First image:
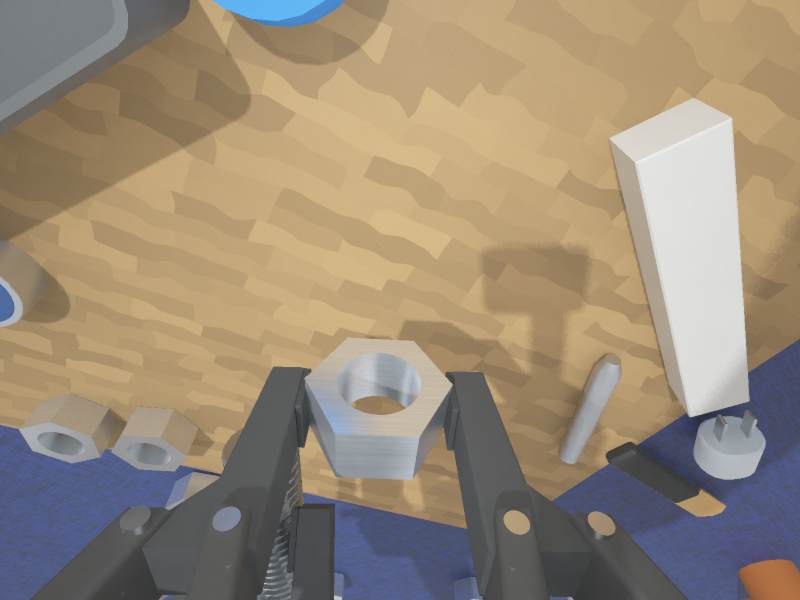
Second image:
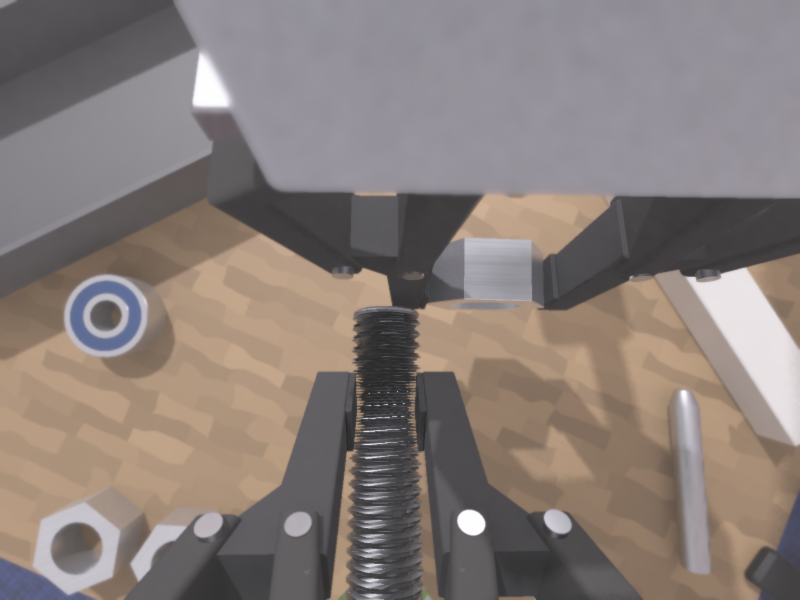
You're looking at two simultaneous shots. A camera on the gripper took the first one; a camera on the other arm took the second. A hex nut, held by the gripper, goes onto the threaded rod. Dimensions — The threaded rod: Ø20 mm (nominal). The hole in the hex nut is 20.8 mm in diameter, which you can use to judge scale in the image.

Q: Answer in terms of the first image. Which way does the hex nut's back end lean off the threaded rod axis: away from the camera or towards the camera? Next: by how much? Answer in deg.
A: Towards, 8 degrees
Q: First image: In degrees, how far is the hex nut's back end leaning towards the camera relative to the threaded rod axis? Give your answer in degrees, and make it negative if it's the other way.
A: 8
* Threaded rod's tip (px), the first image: (260, 445)
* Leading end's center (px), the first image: (376, 425)
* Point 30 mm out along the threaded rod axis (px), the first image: (247, 352)
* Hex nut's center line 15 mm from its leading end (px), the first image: (379, 387)
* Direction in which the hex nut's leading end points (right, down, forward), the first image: [-0.08, 0.81, 0.58]
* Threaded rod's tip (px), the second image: (386, 312)
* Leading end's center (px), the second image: (484, 306)
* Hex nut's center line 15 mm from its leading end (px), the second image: (484, 258)
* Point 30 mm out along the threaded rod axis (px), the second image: (387, 218)
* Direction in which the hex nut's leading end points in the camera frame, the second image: [-0.03, 0.99, -0.12]
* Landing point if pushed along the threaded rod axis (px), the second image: (485, 316)
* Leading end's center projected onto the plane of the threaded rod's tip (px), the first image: (376, 434)
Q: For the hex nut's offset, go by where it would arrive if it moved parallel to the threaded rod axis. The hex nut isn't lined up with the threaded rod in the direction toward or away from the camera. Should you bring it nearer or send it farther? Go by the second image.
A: Nearer
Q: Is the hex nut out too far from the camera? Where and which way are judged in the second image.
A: Yes
